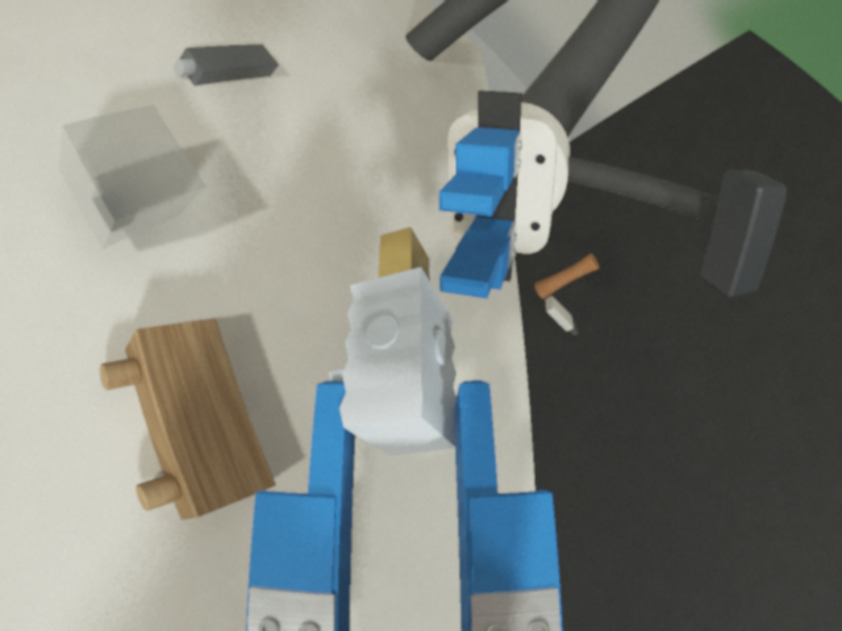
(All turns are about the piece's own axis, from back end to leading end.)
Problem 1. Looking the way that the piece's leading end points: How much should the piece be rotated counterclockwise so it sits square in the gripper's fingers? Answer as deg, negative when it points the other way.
-21.5
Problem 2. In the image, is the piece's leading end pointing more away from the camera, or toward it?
away
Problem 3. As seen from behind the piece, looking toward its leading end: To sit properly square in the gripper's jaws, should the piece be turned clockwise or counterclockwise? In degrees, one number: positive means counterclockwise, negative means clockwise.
-21.5
